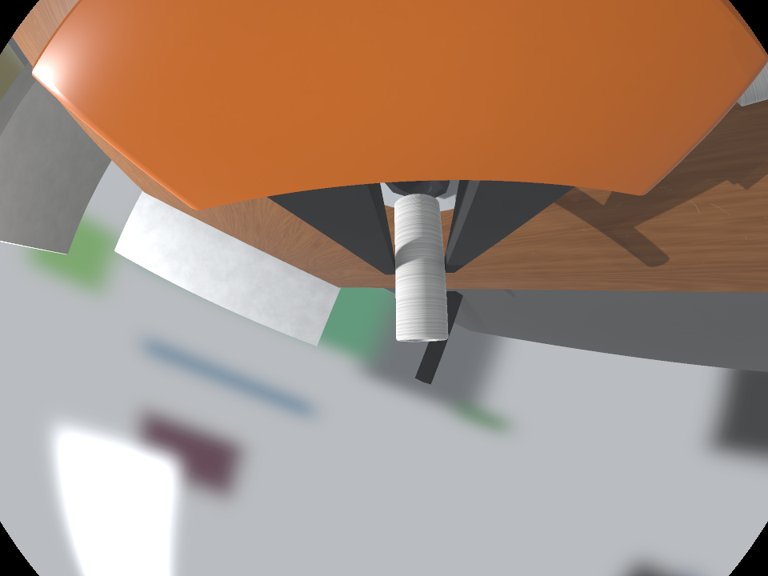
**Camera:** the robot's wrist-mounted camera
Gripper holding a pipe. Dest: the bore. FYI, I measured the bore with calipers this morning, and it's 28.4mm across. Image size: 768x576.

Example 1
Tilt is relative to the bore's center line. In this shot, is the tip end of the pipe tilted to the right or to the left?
It's tilted to the left.
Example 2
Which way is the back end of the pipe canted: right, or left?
It's canted right.
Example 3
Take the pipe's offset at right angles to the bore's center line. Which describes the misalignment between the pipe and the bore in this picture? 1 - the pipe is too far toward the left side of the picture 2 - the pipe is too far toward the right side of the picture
2
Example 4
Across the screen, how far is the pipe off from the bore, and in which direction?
9.9 mm to the right
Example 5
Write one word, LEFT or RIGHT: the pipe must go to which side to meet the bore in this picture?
LEFT
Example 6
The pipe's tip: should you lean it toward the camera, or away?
toward
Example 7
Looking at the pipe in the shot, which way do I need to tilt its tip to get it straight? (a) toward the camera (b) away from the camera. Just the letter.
a
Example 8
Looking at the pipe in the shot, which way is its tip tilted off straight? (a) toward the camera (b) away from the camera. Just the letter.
b
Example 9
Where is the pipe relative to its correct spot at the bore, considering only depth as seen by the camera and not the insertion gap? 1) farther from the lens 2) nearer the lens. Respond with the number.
1
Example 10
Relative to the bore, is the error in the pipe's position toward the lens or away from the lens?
Away from the lens
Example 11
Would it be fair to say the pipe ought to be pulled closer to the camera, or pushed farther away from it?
pulled
